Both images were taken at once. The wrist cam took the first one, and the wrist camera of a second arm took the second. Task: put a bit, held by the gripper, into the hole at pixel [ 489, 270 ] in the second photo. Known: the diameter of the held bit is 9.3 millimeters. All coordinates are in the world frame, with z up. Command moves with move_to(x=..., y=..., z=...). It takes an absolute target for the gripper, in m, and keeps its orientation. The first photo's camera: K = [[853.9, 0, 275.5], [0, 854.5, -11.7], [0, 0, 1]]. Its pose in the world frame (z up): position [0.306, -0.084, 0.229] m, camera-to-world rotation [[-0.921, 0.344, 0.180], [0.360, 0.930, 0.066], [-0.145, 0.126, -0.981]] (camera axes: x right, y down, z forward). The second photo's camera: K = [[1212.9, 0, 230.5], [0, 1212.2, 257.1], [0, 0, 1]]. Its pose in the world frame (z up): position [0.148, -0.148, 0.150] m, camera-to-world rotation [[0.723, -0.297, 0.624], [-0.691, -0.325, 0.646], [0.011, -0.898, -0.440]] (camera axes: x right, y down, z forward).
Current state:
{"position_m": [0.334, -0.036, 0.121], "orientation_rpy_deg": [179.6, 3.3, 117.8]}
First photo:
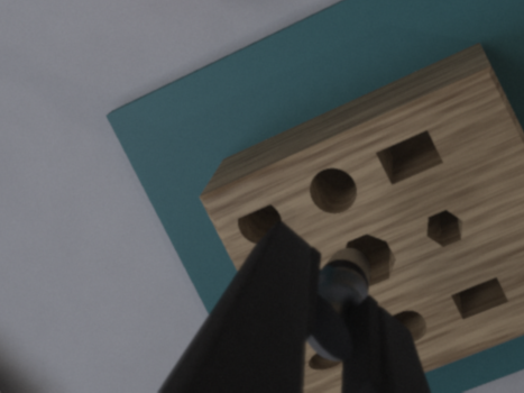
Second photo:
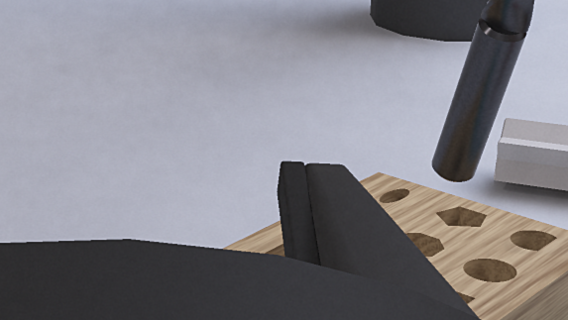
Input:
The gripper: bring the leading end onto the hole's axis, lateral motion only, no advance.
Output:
move_to(x=0.335, y=-0.047, z=0.121)
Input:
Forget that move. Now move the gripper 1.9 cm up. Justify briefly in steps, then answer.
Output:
Now at [0.334, -0.036, 0.121]
Move by [0.000, 0.000, 0.019]
x: 0.334 + 0.000 = 0.334
y: -0.036 + 0.000 = -0.036
z: 0.121 + 0.019 = 0.140
So: move_to(x=0.334, y=-0.036, z=0.140)
